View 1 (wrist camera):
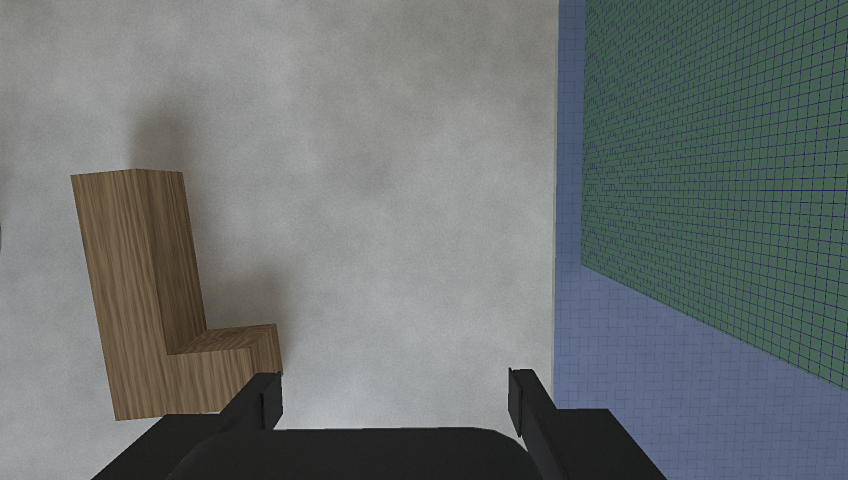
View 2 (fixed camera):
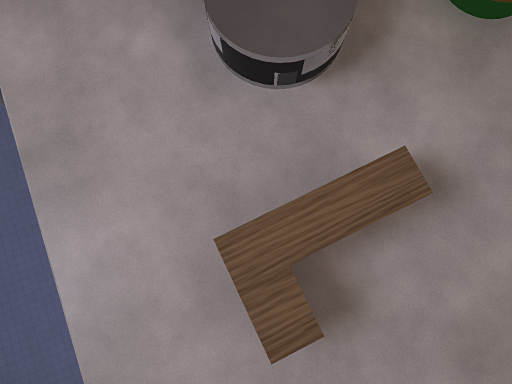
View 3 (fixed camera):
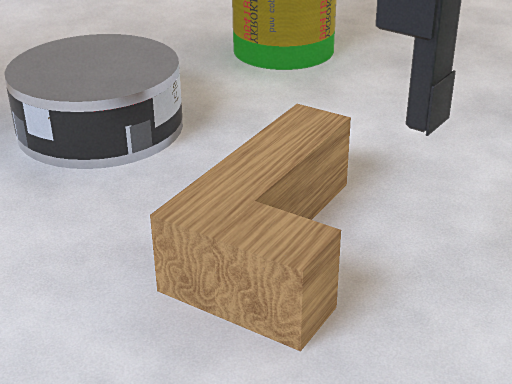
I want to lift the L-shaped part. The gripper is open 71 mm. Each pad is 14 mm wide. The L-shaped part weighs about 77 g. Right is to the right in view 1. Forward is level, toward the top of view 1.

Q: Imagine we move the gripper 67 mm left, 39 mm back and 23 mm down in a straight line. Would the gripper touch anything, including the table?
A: No
